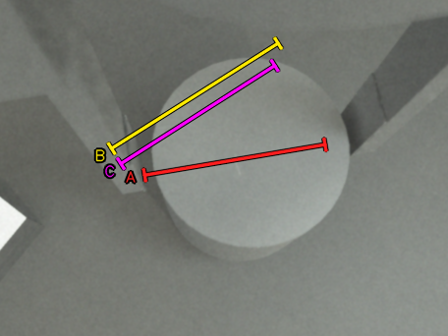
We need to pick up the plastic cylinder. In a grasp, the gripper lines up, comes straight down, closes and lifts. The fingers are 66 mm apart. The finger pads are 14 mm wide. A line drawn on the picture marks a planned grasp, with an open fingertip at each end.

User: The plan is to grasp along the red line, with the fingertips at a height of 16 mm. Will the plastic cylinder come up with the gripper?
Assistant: Yes.
